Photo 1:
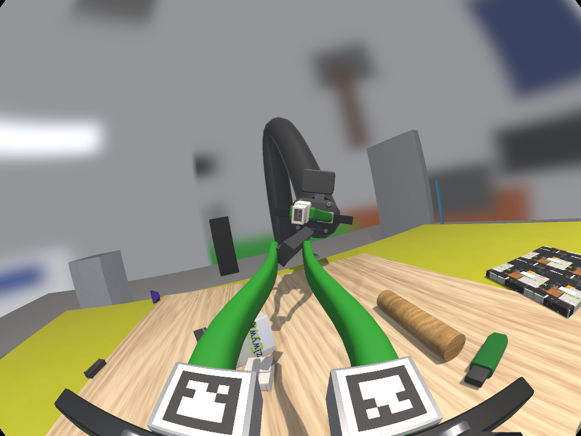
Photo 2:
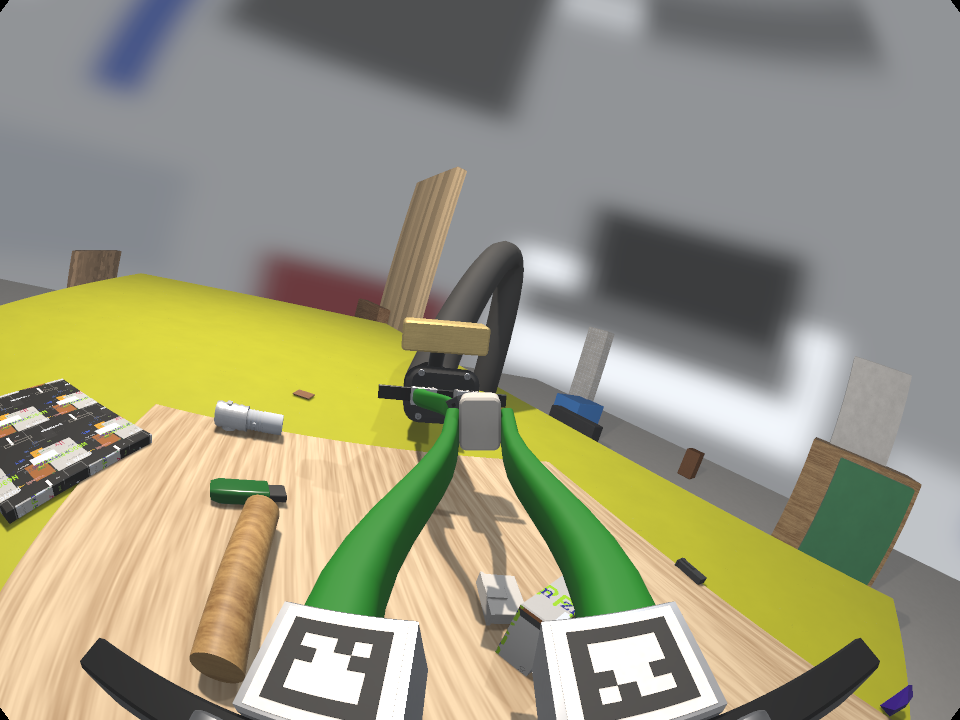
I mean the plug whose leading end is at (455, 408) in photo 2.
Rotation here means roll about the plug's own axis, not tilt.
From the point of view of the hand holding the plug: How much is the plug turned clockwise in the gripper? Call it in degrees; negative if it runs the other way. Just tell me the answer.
+30
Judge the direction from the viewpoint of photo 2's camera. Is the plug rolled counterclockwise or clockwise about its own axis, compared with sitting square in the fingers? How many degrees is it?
counterclockwise, 30°
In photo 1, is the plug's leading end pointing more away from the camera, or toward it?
away
